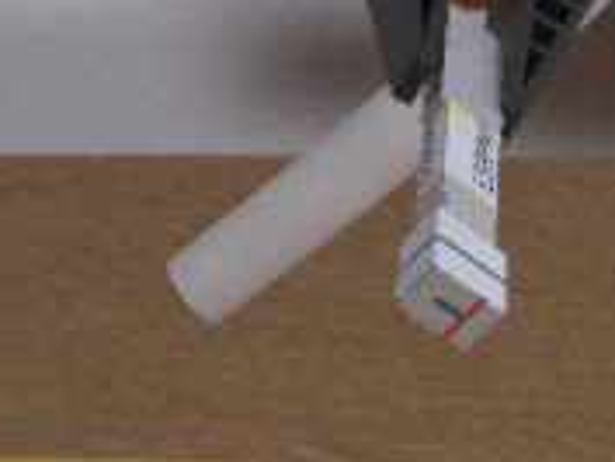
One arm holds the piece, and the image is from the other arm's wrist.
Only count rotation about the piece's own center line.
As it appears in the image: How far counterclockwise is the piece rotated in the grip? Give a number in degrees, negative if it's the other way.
-11
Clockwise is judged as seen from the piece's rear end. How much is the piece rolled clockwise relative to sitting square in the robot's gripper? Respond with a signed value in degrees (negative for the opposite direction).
-11
